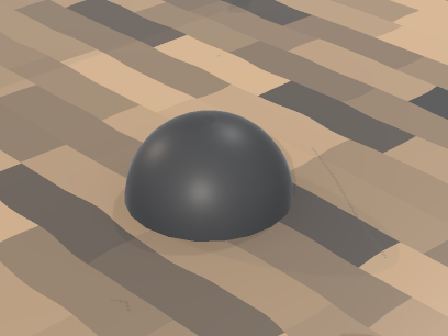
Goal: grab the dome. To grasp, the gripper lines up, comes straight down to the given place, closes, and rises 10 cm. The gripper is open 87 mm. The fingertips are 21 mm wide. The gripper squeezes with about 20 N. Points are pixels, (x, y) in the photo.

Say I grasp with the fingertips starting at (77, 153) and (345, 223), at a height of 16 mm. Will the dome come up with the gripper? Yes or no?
No
